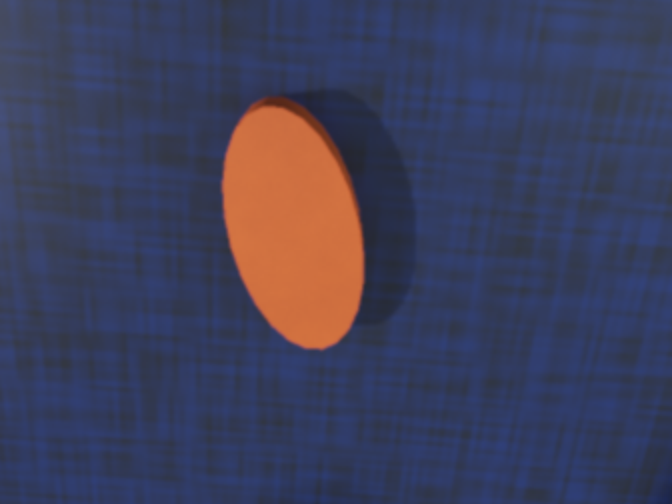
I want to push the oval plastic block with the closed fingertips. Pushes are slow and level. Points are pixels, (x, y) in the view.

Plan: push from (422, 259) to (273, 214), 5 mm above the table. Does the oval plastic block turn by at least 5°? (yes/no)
no
